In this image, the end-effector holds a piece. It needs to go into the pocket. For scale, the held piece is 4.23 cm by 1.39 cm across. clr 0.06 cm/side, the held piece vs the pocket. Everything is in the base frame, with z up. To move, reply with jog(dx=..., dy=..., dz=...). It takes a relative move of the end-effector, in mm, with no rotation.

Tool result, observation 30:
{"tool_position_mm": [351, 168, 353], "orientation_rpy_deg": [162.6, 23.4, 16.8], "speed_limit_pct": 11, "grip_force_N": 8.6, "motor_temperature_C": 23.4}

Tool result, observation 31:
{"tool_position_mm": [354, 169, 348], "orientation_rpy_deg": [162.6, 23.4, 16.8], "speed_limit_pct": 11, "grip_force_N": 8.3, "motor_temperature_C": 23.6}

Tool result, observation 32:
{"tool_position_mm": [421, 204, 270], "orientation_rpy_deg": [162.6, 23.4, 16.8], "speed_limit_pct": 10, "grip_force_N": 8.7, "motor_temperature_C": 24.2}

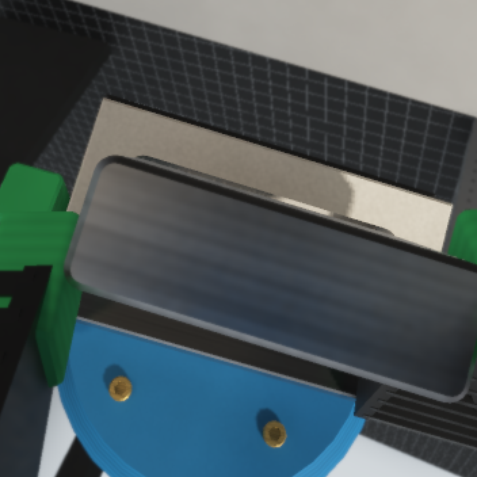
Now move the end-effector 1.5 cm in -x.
jog(dx=-15, dy=0, dz=0)
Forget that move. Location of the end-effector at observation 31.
[354, 169, 348]
